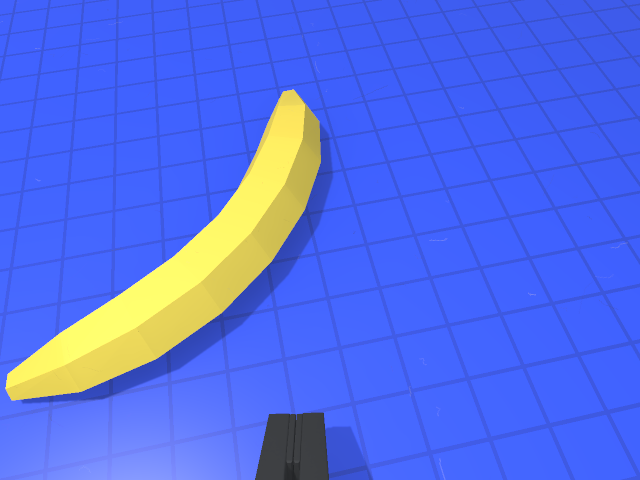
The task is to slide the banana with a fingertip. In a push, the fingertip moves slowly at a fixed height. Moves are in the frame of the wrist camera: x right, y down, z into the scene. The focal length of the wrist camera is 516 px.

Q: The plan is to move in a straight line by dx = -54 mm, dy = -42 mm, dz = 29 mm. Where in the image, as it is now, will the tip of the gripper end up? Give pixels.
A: (138, 278)

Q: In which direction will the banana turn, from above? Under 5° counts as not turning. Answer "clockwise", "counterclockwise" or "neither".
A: clockwise
